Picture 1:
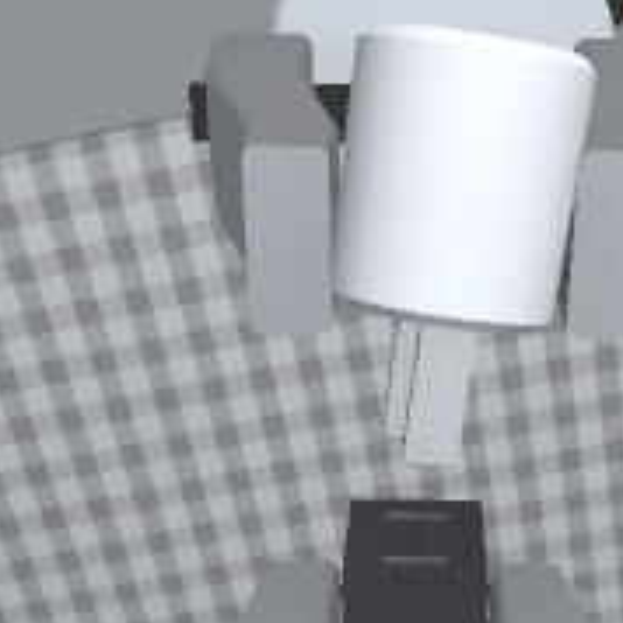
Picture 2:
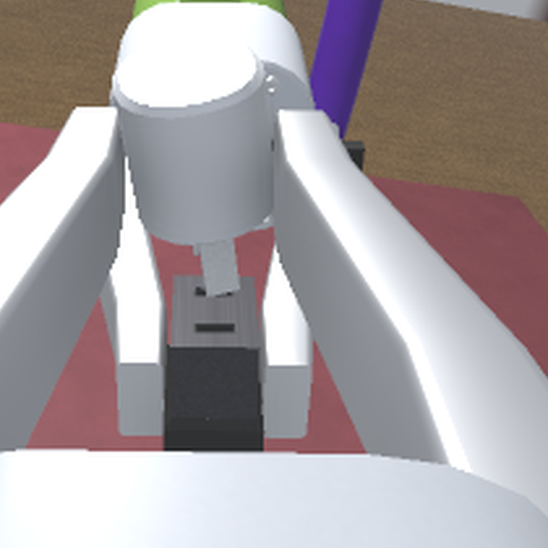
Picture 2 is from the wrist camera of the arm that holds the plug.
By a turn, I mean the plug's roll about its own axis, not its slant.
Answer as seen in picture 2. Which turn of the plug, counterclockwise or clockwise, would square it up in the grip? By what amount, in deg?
Clockwise, 12°
